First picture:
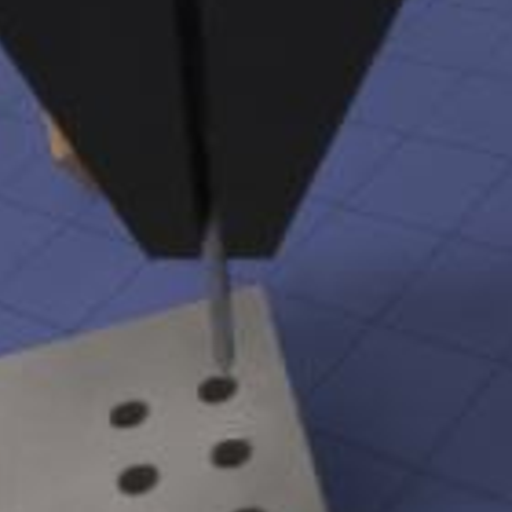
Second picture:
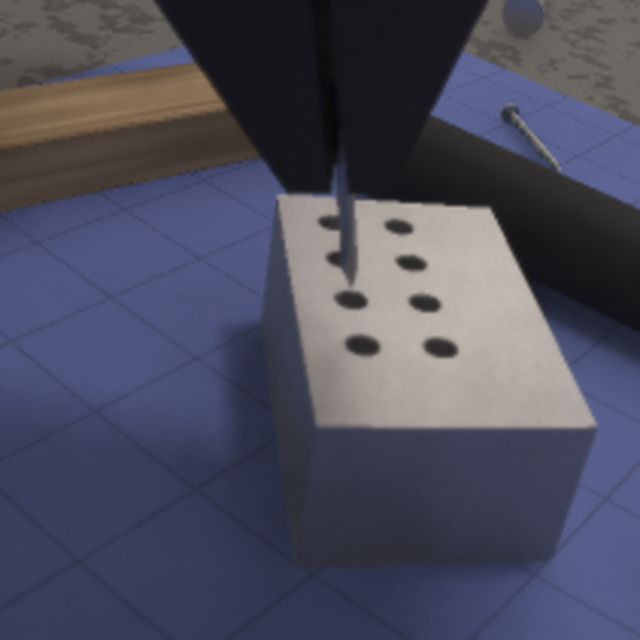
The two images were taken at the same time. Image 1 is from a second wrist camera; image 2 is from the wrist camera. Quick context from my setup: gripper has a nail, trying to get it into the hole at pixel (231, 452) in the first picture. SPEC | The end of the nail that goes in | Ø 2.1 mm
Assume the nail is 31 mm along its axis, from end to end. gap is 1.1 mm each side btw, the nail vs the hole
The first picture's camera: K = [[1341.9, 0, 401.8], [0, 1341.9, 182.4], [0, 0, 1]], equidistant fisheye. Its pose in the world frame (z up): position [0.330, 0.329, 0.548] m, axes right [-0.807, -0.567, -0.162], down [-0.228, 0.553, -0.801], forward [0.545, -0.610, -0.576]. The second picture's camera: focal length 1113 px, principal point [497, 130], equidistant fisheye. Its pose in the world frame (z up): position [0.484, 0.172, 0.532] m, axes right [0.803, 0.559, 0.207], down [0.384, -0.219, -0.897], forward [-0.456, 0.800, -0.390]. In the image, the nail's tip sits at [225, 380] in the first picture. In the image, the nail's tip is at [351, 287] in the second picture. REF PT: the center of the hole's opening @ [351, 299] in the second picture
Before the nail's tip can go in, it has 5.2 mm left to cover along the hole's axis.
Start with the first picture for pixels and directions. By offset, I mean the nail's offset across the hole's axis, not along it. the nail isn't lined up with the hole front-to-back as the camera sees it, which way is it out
back, away from the camera
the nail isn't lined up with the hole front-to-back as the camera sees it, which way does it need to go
forward, toward the camera
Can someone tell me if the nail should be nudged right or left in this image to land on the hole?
It should be nudged left.
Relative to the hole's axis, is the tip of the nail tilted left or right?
Left
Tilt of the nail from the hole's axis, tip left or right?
Left
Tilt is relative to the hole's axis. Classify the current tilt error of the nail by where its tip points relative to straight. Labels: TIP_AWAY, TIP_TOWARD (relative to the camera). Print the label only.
TIP_TOWARD
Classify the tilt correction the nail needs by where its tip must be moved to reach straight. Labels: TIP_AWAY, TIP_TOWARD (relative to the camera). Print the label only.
TIP_AWAY
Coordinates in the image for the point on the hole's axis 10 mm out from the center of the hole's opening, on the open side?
[206, 383]
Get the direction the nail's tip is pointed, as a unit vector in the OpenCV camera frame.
[-0.02, 0.87, 0.49]
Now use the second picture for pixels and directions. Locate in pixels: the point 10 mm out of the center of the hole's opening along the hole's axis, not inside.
[362, 234]
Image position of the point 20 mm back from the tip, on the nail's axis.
[342, 149]
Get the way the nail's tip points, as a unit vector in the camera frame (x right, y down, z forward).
[-0.02, 0.87, 0.49]
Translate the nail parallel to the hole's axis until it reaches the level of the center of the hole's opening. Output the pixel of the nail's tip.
[345, 321]
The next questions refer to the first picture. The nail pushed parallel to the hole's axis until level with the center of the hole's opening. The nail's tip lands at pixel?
[237, 415]
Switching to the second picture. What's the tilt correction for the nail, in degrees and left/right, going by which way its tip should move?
11° left
